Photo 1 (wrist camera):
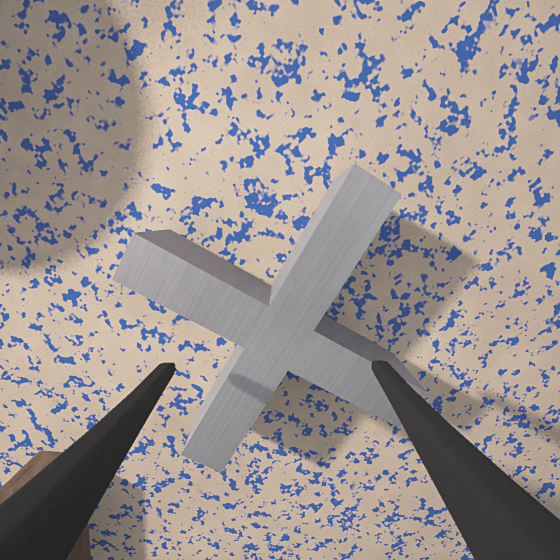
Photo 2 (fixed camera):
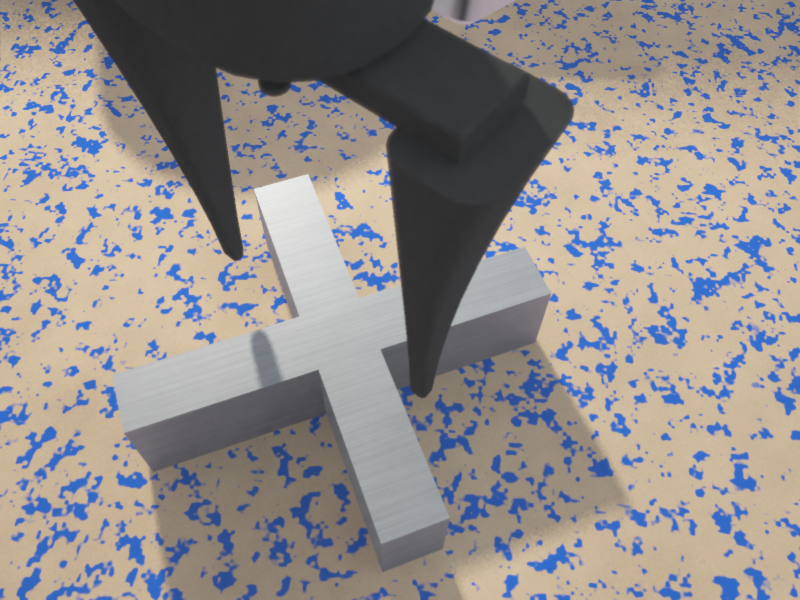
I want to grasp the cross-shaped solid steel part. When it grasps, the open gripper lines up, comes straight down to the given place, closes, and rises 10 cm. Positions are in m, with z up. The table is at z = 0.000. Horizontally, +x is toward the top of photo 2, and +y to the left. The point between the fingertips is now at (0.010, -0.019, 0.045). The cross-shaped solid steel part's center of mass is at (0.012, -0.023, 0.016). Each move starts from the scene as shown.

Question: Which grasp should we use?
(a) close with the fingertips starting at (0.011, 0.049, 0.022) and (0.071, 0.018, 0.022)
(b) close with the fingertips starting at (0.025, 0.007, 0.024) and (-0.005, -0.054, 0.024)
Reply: (b)

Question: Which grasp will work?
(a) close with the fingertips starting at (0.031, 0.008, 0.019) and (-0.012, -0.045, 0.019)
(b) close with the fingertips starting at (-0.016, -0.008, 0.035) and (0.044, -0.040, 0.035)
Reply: (a)

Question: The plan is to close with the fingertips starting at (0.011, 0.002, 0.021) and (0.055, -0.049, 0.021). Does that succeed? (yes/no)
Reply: no
